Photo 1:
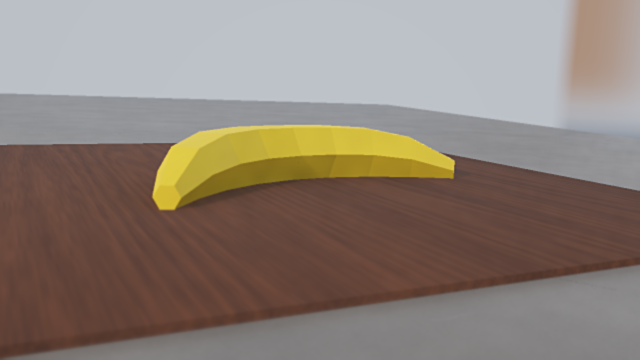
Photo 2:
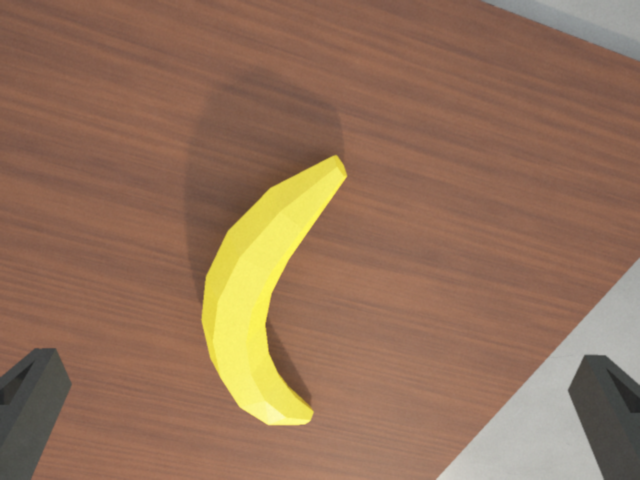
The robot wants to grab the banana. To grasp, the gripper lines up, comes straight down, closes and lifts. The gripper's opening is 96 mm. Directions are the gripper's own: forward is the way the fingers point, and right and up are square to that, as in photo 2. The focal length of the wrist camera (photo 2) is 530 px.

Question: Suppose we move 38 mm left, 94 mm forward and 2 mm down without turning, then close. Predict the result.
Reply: The fingers miss it, and close on air.

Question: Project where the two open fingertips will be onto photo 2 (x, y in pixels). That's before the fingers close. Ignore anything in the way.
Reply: (61, 142) and (351, 146)

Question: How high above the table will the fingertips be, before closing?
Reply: 12 mm

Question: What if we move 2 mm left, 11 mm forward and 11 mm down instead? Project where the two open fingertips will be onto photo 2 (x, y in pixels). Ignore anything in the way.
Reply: (88, 360) and (531, 365)

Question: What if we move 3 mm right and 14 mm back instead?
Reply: (52, 433) and (626, 440)

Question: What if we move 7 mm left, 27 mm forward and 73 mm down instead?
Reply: (141, 447) and (449, 450)

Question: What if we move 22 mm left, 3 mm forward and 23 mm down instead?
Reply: (3, 422) and (439, 427)
